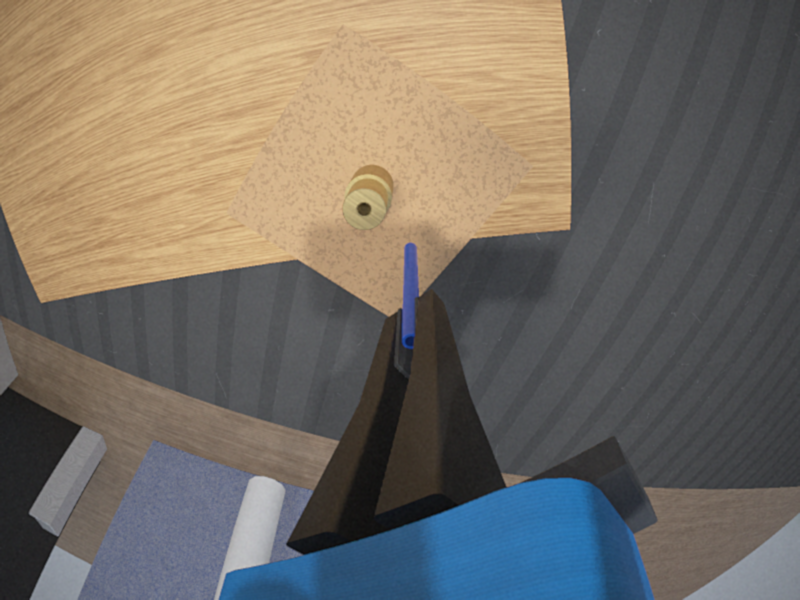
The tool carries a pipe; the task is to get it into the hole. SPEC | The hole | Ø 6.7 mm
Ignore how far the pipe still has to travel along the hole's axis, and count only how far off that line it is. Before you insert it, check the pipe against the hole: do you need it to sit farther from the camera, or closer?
Closer
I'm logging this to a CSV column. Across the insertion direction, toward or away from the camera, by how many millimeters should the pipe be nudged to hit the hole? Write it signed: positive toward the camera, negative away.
13.6
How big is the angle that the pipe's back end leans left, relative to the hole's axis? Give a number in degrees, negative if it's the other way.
0
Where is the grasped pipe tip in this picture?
(410, 248)
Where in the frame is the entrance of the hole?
(363, 209)
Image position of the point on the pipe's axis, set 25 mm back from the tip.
(410, 271)
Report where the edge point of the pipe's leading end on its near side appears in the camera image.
(411, 242)
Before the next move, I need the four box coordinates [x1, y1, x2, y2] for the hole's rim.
[357, 203, 370, 216]
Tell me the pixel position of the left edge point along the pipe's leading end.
(404, 247)
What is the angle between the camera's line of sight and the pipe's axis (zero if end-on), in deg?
23
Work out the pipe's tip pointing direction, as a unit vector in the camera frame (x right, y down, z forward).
[0.02, -0.50, 0.86]
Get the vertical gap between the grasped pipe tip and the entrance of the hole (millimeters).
7.2
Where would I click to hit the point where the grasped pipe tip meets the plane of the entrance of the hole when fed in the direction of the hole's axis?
(410, 242)
